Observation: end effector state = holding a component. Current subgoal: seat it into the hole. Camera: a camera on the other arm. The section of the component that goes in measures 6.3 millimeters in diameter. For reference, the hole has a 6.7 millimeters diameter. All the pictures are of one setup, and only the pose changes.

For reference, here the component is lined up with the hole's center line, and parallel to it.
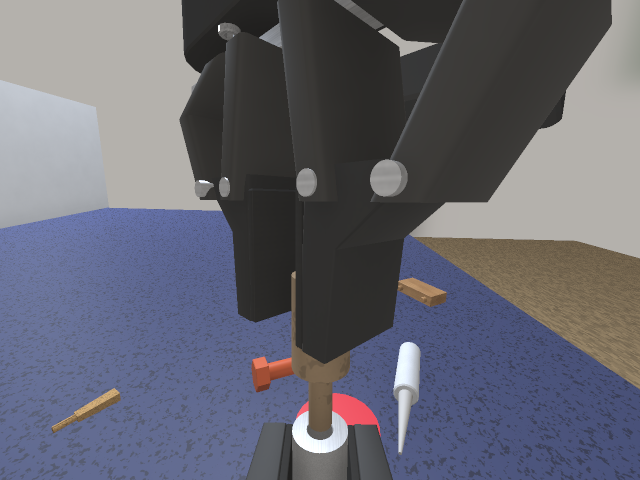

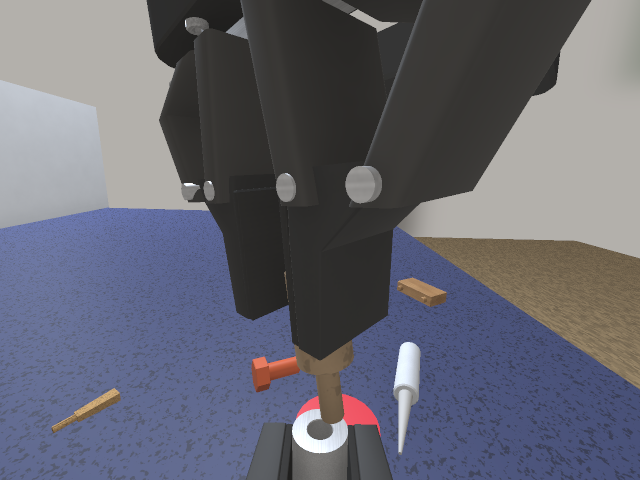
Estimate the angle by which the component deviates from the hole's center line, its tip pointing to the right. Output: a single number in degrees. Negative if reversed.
8
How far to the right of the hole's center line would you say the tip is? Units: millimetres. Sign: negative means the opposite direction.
3.3
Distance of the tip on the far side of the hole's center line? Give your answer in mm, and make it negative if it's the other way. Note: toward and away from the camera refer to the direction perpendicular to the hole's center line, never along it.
1.0
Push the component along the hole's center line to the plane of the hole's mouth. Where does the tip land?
(332, 426)

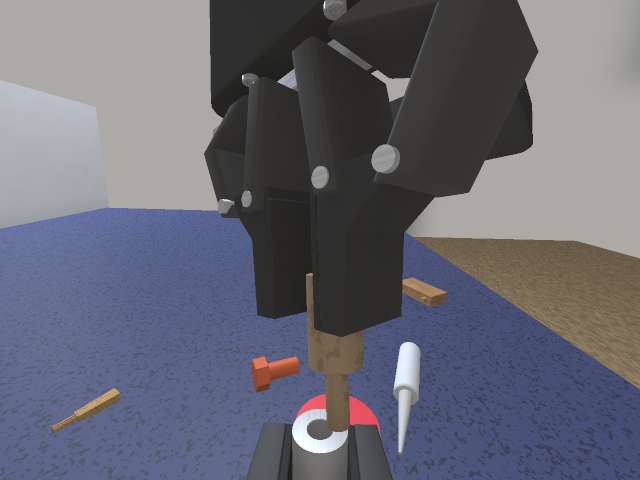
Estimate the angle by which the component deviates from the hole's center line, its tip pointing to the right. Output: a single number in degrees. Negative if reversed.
3
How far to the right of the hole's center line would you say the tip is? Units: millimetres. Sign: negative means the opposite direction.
4.9
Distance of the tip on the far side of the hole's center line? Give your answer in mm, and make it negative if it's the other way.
0.8
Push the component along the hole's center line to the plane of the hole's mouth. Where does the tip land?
(338, 427)

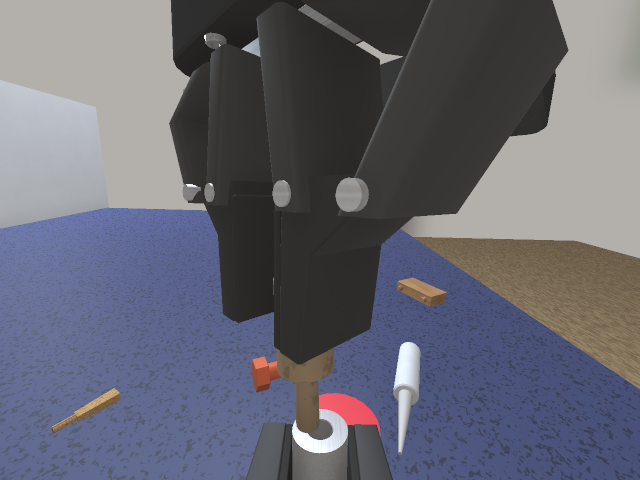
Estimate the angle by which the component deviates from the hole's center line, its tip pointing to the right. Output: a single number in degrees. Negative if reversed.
2
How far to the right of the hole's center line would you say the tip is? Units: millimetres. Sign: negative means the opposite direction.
-3.3
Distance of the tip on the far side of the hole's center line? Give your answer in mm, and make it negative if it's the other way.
1.1
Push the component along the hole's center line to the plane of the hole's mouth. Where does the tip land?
(308, 425)

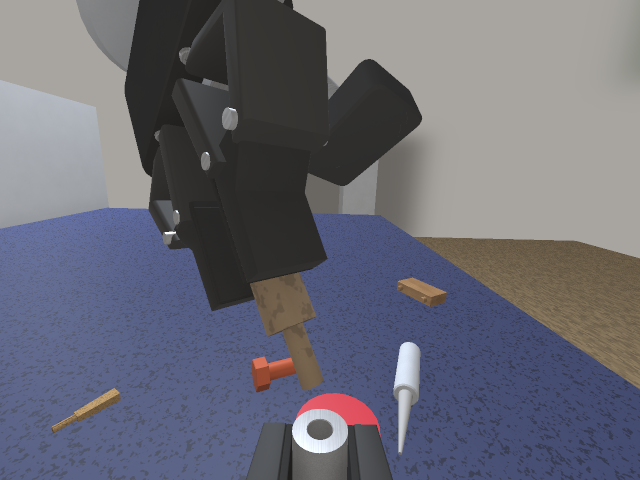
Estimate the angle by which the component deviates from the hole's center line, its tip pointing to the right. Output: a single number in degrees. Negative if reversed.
22
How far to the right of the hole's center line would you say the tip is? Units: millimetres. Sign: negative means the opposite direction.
-1.9
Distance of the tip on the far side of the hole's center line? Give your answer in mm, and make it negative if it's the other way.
2.6
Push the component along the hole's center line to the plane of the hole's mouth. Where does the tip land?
(313, 421)

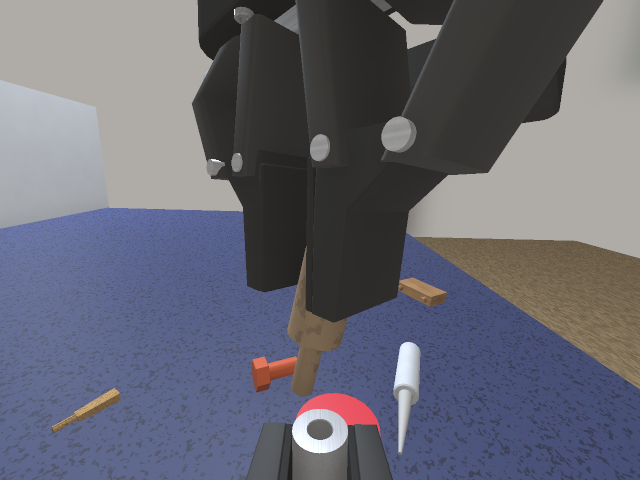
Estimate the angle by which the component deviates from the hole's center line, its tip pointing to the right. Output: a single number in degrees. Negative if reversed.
-12
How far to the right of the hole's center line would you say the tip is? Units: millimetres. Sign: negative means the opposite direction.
-5.1
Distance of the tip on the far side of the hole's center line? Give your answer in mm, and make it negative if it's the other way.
5.1
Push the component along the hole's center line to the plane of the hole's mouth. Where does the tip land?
(301, 414)

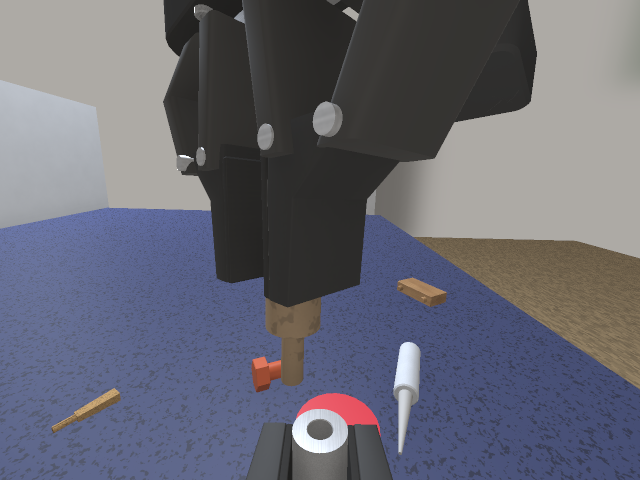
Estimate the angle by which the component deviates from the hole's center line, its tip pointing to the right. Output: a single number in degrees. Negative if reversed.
-1
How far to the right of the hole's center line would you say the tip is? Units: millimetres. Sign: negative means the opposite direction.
-7.8
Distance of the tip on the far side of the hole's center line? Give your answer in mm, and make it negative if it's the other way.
6.7
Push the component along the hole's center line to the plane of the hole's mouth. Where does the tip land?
(292, 411)

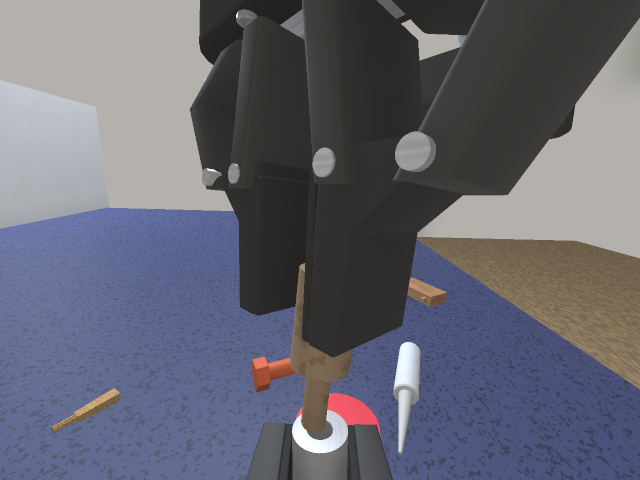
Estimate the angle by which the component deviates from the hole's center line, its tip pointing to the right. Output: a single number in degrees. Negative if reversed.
-6
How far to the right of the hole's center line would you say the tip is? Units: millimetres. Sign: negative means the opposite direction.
-1.8
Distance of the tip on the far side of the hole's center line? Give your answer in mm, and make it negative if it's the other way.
-2.6
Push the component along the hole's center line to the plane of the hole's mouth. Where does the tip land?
(313, 436)
